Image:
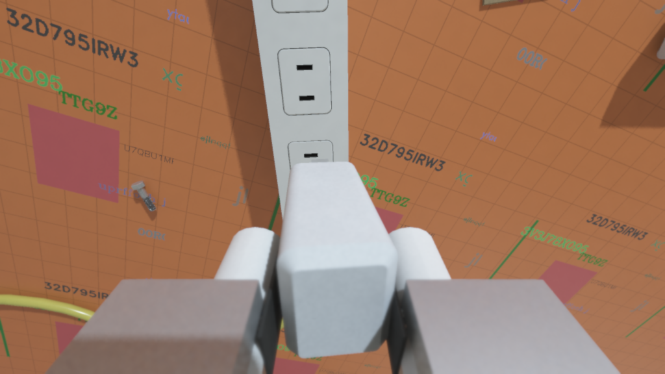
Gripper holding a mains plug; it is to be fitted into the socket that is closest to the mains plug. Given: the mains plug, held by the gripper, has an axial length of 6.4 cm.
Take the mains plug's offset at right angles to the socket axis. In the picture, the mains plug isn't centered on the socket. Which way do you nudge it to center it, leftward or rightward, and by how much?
Leftward, 3.7 mm

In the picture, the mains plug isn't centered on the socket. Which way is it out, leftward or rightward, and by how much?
Rightward, 3.7 mm

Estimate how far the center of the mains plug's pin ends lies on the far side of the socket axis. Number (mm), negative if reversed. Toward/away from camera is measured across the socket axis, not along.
-9.9

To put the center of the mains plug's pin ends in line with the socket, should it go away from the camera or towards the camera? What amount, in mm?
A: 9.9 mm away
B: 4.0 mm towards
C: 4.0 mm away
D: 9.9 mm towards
A

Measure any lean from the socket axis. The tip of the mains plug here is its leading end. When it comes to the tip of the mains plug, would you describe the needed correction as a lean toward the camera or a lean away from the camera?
Toward

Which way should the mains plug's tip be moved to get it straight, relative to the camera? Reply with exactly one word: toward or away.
toward

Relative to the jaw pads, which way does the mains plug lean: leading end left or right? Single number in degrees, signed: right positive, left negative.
-5

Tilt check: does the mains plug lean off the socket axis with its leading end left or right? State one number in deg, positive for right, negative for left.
-3

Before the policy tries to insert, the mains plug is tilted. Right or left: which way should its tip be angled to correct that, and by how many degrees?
Right, 3 degrees
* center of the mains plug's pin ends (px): (320, 176)
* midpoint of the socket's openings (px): (311, 167)
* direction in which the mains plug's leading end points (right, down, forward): [-0.09, -0.41, 0.91]
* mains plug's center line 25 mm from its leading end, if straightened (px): (320, 210)
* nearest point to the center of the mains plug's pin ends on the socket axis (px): (310, 198)
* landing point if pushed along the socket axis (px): (319, 148)
